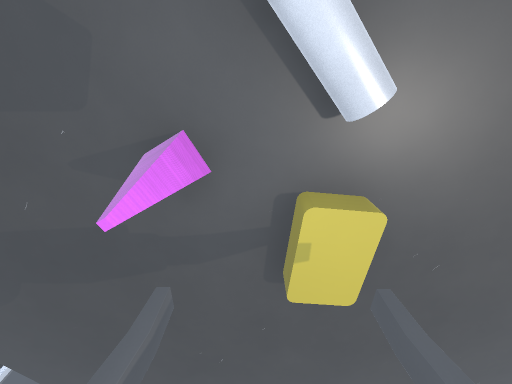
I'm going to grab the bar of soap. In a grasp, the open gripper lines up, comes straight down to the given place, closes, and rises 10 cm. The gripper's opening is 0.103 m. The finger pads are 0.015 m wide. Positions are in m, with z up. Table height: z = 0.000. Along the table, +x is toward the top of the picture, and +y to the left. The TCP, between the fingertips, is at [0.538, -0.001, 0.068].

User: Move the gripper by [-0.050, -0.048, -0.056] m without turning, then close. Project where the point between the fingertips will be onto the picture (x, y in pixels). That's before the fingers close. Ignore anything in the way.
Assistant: [323, 283]

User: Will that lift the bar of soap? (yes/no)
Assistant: yes

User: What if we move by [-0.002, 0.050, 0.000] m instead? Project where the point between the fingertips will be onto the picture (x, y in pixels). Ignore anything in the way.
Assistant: [175, 300]

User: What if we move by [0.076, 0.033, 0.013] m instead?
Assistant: [178, 160]

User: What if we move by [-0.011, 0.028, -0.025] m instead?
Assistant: [226, 277]
